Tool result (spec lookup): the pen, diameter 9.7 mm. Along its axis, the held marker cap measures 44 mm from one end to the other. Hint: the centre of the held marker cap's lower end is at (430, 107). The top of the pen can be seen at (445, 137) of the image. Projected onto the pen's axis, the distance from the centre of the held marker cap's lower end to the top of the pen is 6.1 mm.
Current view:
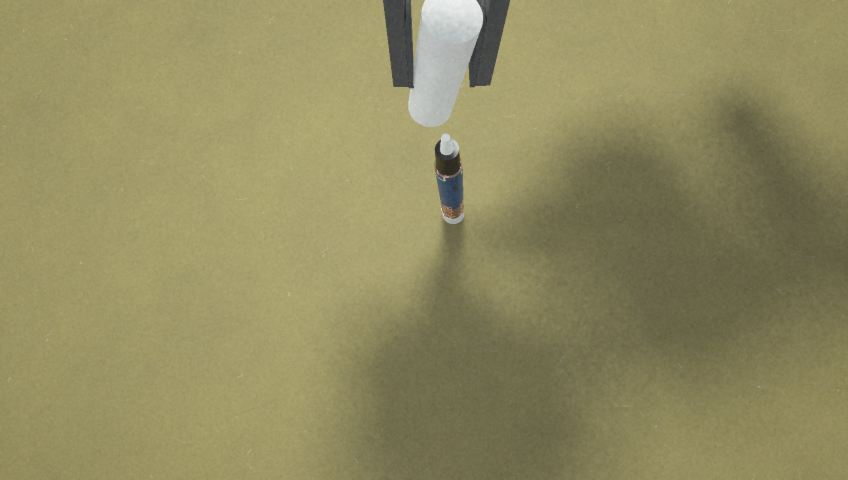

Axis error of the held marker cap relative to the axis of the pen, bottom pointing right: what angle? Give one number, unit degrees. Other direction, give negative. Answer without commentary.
-11.2
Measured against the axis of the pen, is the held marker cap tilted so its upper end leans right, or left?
right
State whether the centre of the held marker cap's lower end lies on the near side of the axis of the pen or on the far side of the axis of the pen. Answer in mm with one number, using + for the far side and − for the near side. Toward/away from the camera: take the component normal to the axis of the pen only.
9
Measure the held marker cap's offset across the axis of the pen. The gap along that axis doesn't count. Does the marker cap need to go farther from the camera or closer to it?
Closer to the camera, by 9 mm.
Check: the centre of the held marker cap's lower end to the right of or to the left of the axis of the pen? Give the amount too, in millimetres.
left, 4 mm
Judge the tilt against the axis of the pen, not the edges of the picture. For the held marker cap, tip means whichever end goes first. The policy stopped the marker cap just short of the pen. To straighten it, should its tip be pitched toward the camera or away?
Its tip should be pitched toward the camera.
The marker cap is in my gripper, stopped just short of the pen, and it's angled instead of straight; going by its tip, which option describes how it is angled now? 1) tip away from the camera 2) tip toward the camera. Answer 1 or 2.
1
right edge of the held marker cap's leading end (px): (451, 105)
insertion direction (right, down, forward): [0.10, 0.25, 0.96]
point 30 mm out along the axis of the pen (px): (440, 84)
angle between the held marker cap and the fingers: 7.8°
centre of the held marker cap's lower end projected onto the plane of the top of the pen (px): (431, 116)
